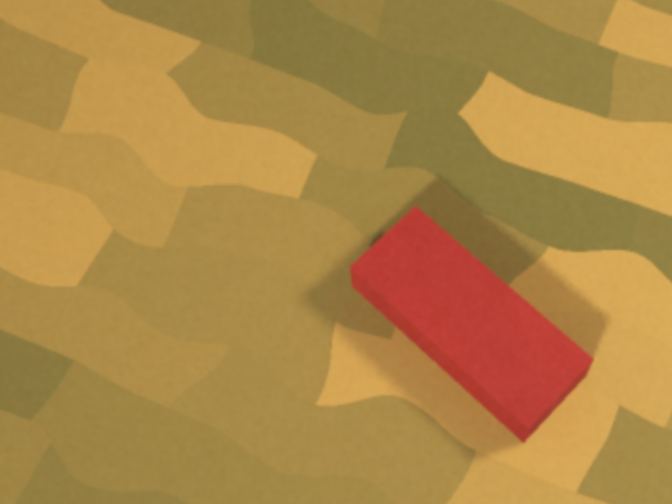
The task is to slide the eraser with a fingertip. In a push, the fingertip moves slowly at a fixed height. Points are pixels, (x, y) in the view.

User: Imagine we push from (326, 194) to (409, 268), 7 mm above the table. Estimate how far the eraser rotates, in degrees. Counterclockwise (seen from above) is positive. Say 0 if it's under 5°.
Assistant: 0
